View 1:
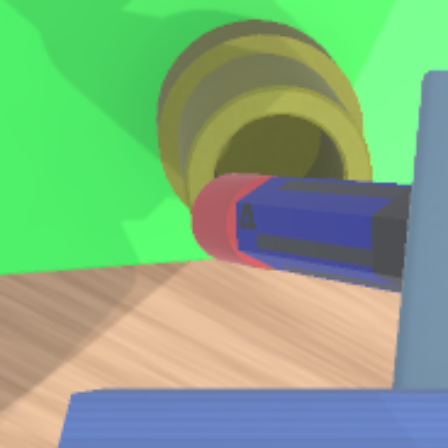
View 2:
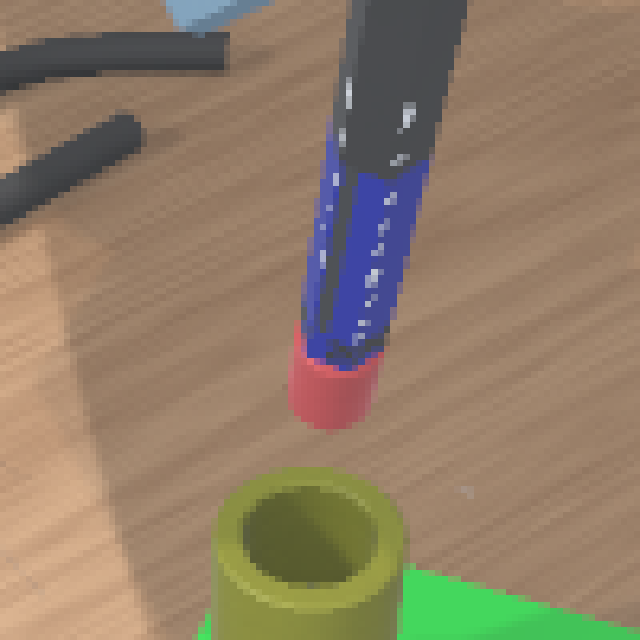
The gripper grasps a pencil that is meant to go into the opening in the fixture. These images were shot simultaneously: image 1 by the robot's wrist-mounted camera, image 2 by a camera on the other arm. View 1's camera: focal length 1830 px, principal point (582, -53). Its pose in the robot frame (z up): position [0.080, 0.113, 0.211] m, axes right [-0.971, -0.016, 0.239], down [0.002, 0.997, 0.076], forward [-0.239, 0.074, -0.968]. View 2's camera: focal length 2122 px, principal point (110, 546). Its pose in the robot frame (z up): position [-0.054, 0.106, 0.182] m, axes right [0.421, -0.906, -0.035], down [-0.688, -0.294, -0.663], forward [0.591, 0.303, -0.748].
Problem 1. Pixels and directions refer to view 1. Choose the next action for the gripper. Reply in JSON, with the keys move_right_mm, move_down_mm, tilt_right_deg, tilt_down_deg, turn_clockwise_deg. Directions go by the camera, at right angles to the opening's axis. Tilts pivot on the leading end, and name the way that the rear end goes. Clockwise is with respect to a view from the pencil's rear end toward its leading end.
{"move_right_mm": 5.2, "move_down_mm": -0.7, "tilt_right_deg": -16, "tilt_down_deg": 9, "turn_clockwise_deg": 0}
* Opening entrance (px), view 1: (279, 178)
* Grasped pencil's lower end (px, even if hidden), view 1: (229, 217)
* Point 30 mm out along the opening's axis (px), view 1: (310, 255)
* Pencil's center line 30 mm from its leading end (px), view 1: (364, 233)
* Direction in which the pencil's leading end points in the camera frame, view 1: [-0.49, 0.09, 0.87]
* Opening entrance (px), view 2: (310, 533)
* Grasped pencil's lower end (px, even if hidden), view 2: (329, 397)
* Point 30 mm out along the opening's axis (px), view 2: (323, 279)
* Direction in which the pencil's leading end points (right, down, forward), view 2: [0.00, 0.40, 0.92]
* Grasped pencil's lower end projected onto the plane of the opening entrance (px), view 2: (323, 492)
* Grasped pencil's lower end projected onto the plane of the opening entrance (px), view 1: (223, 188)
